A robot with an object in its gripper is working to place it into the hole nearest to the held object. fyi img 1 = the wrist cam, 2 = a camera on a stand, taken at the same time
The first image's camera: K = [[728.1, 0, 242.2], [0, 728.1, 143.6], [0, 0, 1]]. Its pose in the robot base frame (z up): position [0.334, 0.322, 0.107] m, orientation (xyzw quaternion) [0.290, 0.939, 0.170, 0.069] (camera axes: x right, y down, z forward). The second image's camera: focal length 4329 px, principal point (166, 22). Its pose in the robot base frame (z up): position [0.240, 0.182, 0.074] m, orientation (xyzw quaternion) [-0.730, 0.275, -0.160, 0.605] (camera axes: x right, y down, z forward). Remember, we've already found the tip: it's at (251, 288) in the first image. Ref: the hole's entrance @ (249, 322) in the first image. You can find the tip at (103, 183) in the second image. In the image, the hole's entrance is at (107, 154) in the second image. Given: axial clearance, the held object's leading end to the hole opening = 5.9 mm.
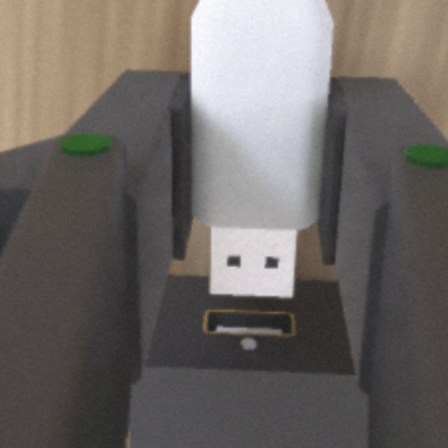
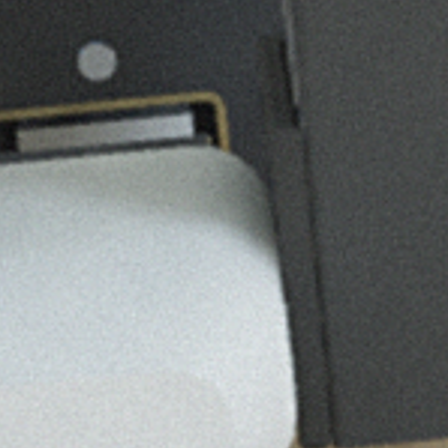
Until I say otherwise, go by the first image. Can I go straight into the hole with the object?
Yes. It's lined up and straight, so push it straight in.
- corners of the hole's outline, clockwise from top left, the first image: (208, 311), (291, 314), (292, 334), (205, 331)
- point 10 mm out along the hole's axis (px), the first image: (251, 263)
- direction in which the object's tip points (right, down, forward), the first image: [-0.03, 0.93, 0.35]
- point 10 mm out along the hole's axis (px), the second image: (106, 200)
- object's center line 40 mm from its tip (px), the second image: (96, 411)
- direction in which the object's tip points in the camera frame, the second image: [-0.01, -0.22, 0.98]
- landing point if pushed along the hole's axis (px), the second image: (103, 156)
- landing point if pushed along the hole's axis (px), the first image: (250, 322)
